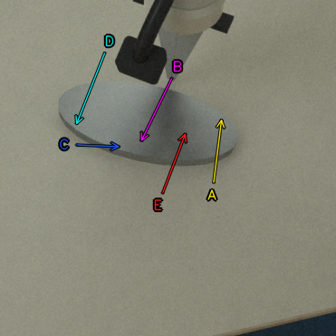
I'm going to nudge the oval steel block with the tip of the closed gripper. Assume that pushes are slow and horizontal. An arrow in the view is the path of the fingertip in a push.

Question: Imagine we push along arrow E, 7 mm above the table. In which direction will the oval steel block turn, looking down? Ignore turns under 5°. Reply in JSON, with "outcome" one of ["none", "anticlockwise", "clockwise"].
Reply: {"outcome": "anticlockwise"}

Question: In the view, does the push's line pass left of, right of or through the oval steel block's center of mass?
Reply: Right of it

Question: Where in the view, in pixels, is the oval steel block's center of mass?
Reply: (146, 122)

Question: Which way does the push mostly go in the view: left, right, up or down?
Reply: up

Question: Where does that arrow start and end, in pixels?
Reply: From (162, 192) to (185, 134)
